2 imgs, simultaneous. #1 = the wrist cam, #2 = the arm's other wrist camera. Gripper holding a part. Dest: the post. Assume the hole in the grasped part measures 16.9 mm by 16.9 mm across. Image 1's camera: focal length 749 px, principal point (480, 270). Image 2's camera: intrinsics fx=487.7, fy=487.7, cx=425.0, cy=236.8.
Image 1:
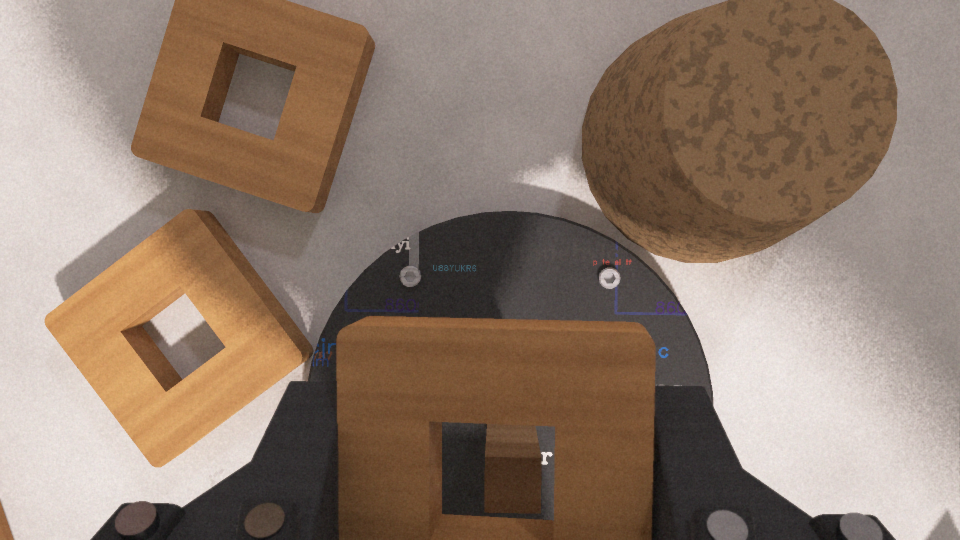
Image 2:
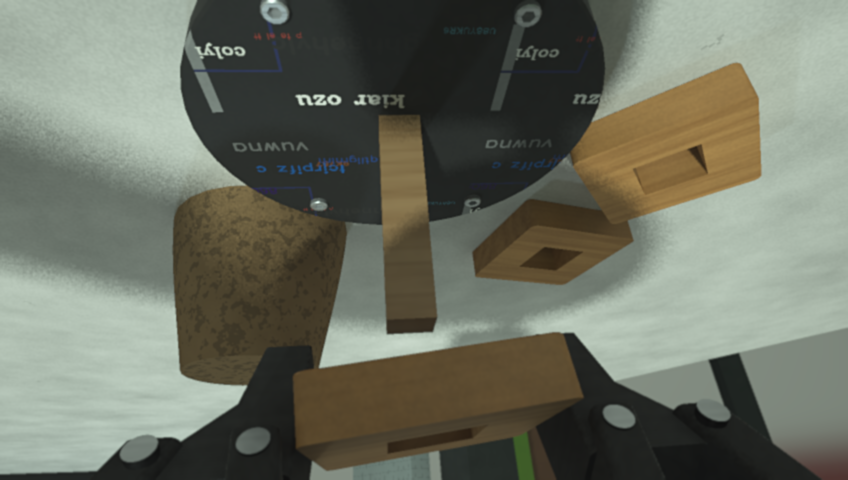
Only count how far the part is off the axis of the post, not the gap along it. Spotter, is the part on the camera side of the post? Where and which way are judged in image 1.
Yes
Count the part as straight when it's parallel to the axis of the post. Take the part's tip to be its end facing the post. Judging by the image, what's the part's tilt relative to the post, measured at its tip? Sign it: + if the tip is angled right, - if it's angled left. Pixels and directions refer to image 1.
6°
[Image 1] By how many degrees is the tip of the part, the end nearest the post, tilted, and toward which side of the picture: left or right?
6° to the right
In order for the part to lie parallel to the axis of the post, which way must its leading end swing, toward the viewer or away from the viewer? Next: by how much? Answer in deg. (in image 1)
1 deg away
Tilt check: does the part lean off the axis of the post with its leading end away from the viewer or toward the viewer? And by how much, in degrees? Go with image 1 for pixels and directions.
1 deg toward
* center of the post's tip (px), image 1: (512, 485)
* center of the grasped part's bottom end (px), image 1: (498, 461)
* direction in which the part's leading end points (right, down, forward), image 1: [0.12, -0.07, 0.99]
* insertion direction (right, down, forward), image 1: [0.03, -0.04, 1.00]
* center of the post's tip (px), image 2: (410, 326)
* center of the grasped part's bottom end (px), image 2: (424, 382)
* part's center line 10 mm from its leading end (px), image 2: (434, 438)
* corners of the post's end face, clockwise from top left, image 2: (386, 319), (437, 317), (433, 332), (386, 334)
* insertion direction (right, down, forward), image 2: [-0.07, -0.88, 0.46]
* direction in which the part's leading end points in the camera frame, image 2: [-0.17, -0.86, 0.48]
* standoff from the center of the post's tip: 0.009 m
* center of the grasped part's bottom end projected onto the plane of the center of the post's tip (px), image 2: (421, 335)
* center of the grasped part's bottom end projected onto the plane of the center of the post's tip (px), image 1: (498, 444)
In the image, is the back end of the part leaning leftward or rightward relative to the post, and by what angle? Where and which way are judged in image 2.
Rightward, 6°
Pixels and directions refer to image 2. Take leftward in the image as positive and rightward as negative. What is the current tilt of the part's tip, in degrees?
6°
